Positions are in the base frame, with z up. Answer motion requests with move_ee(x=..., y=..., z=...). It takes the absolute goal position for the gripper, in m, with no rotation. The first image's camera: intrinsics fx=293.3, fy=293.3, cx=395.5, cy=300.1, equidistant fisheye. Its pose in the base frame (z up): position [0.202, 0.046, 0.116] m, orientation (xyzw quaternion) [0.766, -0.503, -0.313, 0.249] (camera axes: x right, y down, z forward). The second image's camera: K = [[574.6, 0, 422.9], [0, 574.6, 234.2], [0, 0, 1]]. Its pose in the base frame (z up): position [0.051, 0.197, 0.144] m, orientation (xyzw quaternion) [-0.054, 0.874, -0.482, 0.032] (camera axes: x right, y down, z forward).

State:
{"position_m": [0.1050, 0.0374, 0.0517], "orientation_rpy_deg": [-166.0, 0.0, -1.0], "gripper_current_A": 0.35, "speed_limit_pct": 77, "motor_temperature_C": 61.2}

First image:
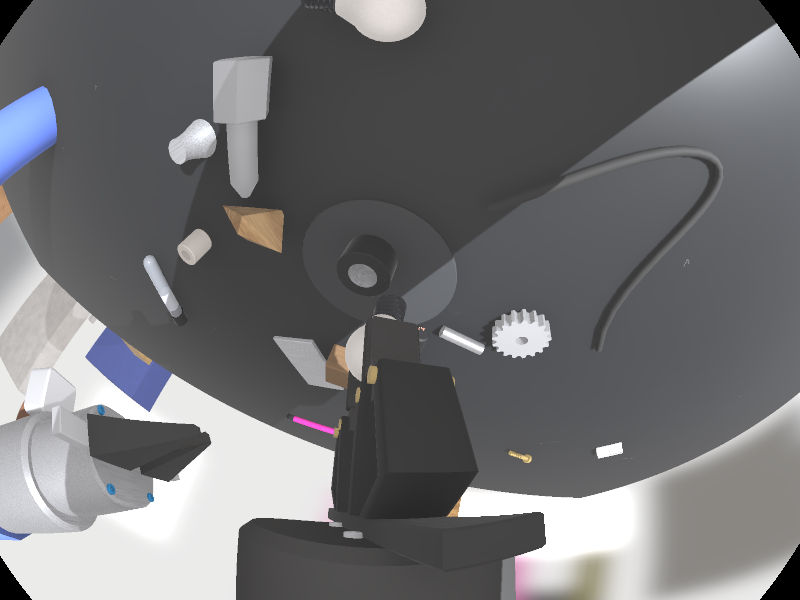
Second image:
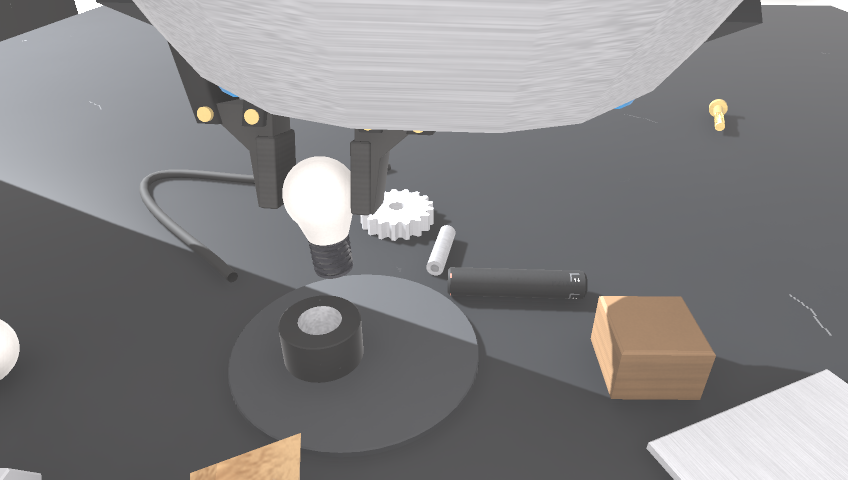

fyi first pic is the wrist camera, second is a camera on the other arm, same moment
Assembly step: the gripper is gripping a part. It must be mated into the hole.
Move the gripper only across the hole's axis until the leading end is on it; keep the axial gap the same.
move_ee(x=0.1060, y=0.0551, z=0.0517)
